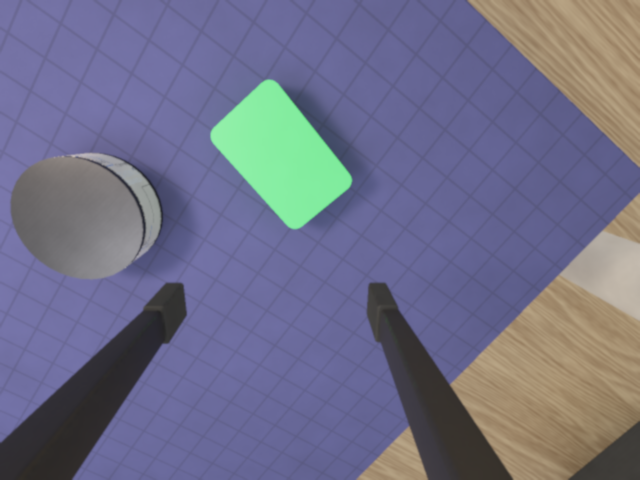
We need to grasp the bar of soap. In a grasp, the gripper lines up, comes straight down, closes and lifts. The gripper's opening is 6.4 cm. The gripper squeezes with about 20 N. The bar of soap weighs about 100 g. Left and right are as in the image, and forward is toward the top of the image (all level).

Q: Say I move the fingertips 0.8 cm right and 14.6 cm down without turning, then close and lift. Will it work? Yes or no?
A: No

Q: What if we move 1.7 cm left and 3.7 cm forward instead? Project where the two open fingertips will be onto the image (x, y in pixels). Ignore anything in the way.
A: (116, 195) and (319, 197)

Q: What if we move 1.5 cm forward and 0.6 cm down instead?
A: (185, 252) and (366, 253)

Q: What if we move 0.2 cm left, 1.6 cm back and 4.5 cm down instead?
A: (216, 284) and (346, 284)

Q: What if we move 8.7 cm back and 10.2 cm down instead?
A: (248, 340) and (338, 340)

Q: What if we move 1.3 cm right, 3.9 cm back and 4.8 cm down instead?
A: (251, 323) and (373, 322)

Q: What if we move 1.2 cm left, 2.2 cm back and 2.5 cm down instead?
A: (183, 317) and (329, 317)
